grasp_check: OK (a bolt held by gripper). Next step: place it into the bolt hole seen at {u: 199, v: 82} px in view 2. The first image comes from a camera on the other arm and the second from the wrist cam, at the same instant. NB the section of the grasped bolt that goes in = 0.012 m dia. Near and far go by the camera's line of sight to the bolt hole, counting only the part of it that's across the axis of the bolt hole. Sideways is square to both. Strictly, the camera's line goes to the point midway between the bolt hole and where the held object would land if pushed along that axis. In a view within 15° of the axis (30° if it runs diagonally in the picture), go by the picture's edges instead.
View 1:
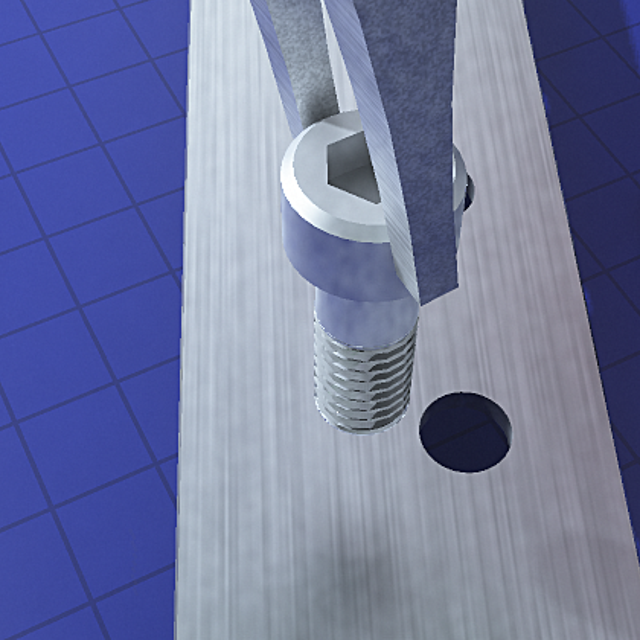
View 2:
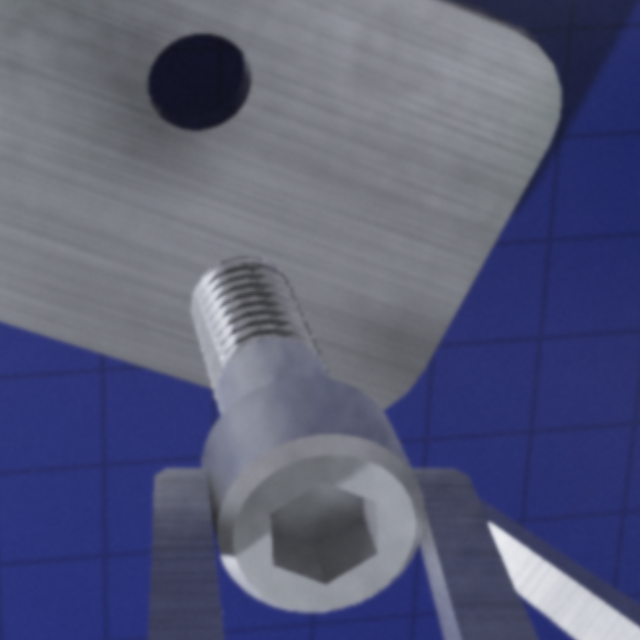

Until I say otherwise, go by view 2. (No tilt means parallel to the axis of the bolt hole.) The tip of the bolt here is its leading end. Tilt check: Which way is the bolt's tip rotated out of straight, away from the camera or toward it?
The tip is rotated 2° away from the camera.
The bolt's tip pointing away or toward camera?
away
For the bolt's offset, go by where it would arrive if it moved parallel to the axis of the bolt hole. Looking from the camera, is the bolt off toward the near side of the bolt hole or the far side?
Far side
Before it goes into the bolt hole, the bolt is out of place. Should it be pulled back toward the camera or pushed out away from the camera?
Pulled back
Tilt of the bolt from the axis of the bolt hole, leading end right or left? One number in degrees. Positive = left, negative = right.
-1
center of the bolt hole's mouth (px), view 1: (465, 431)
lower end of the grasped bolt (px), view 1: (362, 397)
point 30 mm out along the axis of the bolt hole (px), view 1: (487, 304)
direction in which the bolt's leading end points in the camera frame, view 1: [-0.04, 0.64, 0.76]
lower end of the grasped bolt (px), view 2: (241, 300)
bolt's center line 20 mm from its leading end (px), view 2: (277, 401)
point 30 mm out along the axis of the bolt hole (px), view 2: (253, 192)
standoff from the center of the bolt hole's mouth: 22 mm
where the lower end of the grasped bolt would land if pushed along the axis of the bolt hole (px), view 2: (204, 208)
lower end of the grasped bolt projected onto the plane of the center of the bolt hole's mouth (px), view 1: (357, 486)
